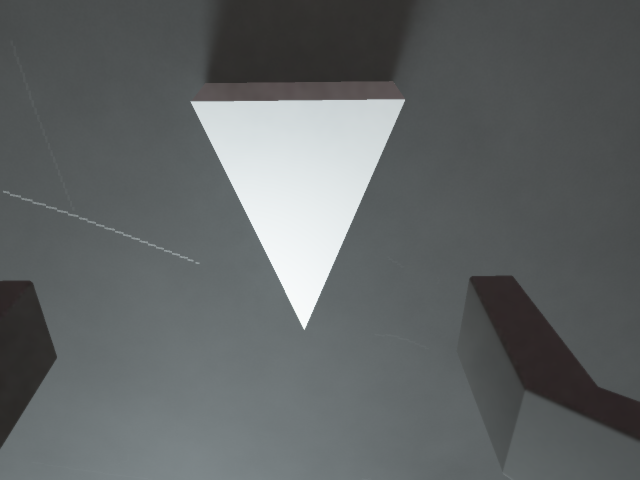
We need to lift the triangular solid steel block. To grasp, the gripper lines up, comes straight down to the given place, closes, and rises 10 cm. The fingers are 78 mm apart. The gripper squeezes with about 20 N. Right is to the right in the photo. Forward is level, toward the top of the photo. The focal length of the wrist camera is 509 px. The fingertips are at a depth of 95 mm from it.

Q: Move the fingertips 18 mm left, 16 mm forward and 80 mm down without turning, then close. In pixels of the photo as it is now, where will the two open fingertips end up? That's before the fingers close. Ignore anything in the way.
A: [89, 115] and [342, 114]

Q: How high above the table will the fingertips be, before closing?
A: 14 mm

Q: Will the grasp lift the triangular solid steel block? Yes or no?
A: No

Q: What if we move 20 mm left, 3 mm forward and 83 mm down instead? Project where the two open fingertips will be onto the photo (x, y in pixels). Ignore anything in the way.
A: [94, 155] and [334, 154]

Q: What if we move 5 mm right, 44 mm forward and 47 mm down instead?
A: [108, 32] and [455, 32]
